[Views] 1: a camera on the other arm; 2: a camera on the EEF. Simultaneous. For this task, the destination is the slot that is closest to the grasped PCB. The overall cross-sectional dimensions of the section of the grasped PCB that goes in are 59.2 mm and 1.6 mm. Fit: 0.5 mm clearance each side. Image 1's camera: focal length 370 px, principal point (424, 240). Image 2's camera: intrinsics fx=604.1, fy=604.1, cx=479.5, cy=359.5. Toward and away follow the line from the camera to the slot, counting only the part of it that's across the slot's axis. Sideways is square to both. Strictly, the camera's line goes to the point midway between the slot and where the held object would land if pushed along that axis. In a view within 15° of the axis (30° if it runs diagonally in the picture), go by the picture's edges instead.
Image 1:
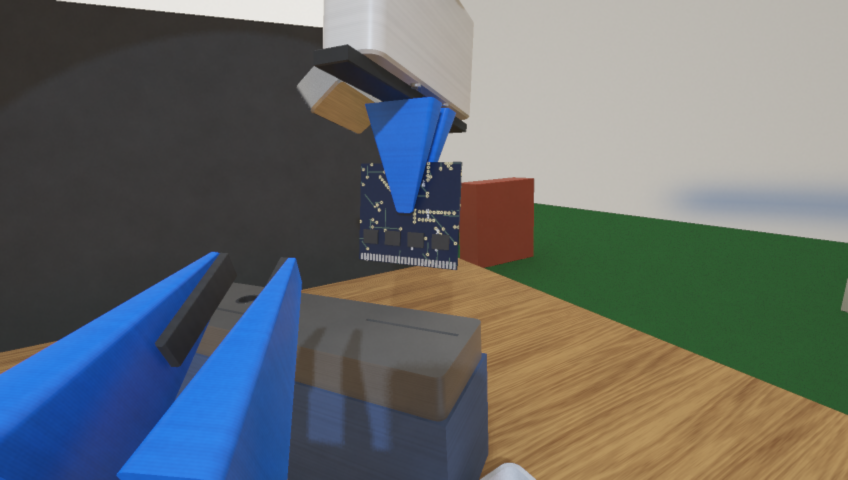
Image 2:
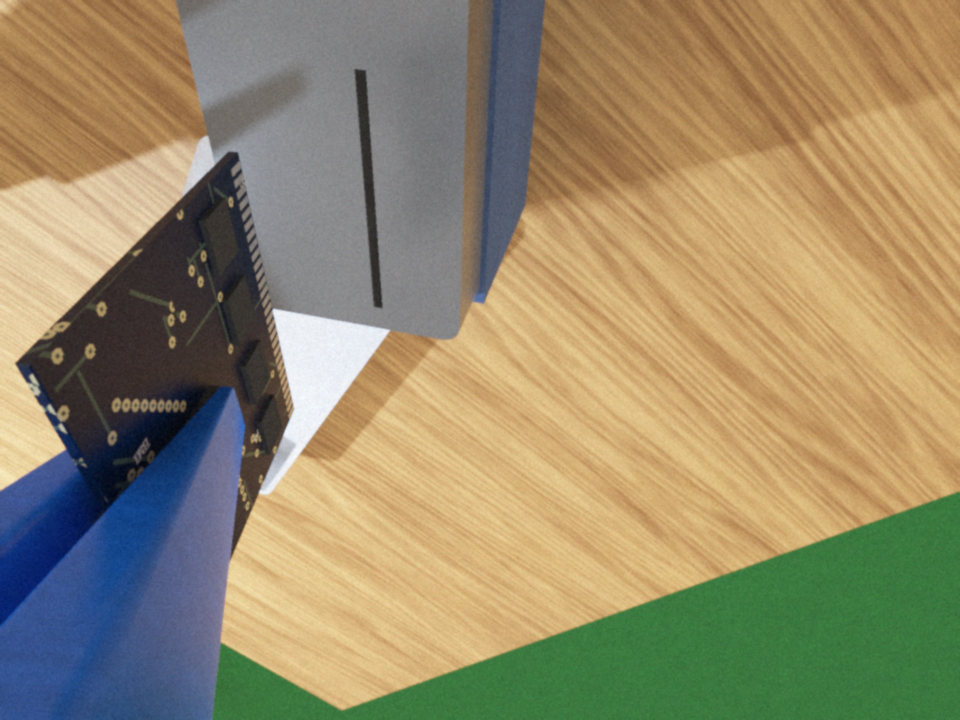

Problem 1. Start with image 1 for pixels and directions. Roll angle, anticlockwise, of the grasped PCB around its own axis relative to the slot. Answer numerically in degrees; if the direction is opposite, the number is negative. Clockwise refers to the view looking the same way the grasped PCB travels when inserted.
0
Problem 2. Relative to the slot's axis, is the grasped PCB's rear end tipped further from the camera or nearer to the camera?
further
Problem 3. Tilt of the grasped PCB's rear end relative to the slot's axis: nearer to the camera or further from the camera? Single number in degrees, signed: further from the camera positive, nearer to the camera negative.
8
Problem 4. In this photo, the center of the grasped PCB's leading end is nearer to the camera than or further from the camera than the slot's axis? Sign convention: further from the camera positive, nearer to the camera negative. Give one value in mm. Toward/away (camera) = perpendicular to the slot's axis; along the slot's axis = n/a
-7
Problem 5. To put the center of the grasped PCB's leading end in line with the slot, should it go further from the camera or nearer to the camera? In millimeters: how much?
further, 7 mm
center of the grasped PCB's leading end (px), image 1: (405, 264)
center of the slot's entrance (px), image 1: (409, 326)
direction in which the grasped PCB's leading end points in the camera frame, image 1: [-0.04, 1.00, 0.09]
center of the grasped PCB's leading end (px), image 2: (267, 300)
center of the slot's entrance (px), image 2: (370, 204)
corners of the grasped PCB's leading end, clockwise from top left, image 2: (230, 156), (239, 157), (294, 405), (287, 404)
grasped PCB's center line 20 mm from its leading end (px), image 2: (228, 367)
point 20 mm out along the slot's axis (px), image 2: (336, 242)
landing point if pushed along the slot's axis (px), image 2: (348, 213)
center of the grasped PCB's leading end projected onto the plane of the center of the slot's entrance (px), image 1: (410, 332)
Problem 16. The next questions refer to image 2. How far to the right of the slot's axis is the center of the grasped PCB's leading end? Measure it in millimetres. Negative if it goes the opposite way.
-2
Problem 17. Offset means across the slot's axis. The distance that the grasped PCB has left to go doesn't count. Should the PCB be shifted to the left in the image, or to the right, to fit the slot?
It should be shifted to the right.
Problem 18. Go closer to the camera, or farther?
Closer.
